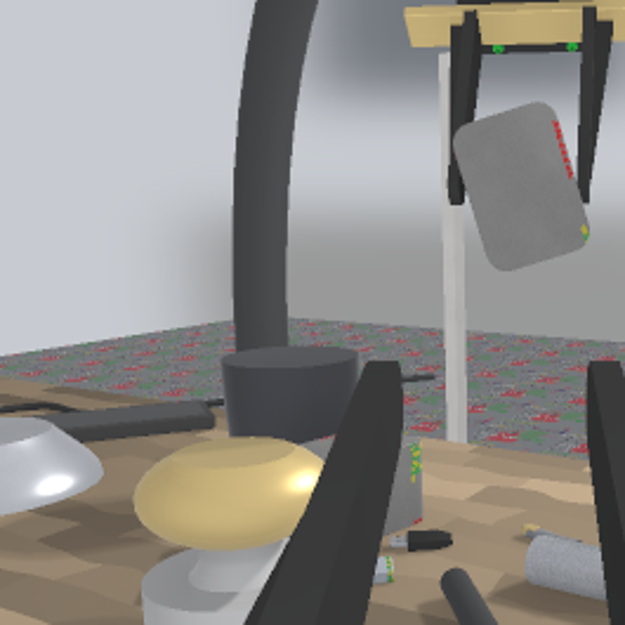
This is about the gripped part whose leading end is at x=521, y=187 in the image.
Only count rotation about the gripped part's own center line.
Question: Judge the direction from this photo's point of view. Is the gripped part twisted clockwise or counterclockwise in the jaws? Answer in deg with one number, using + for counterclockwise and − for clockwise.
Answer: +17

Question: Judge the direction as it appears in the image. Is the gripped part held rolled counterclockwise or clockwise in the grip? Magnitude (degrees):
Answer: counterclockwise, 17°

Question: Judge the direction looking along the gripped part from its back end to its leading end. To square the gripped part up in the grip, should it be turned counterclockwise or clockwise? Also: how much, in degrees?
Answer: counterclockwise, 17°
